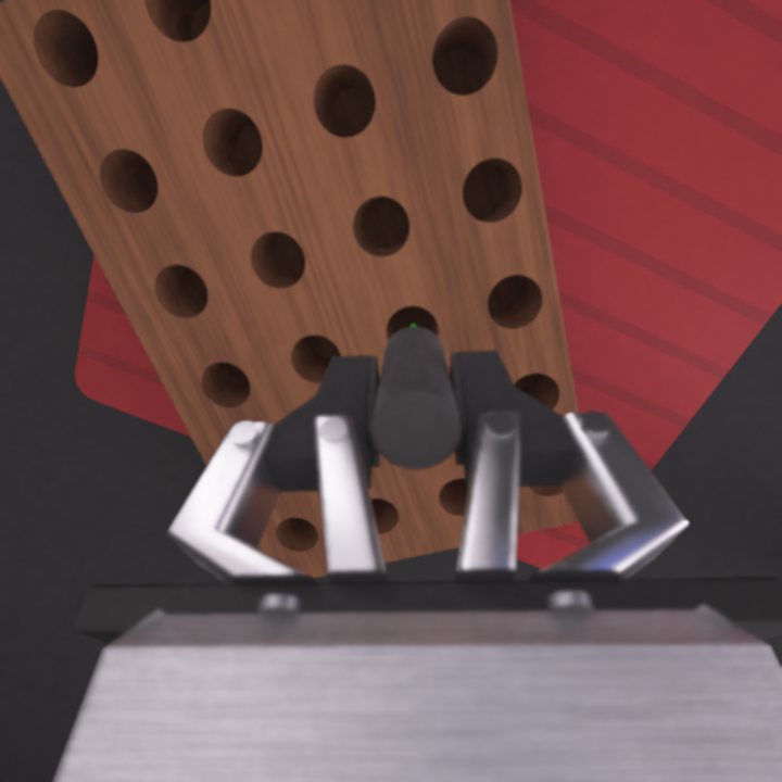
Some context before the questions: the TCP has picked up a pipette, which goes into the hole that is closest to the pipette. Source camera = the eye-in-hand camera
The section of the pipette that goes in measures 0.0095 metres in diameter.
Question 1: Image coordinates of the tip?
(413, 327)
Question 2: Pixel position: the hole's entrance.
(412, 332)
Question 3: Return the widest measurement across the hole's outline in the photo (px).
53 px
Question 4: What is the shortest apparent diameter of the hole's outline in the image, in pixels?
51 px
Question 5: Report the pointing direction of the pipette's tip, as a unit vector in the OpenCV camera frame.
[0.04, -0.39, 0.92]
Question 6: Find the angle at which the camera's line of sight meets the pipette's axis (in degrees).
15°
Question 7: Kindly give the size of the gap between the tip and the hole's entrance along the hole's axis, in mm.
7.5 mm
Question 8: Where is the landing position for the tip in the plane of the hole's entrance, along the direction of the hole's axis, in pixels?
(413, 320)
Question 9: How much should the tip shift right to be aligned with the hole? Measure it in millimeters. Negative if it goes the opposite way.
-0.1
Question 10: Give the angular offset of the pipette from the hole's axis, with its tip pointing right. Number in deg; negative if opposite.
0
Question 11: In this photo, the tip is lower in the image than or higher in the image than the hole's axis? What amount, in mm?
Higher, 3.6 mm
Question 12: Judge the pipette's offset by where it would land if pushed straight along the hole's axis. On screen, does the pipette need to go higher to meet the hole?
No
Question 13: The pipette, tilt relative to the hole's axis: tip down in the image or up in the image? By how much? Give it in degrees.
0°
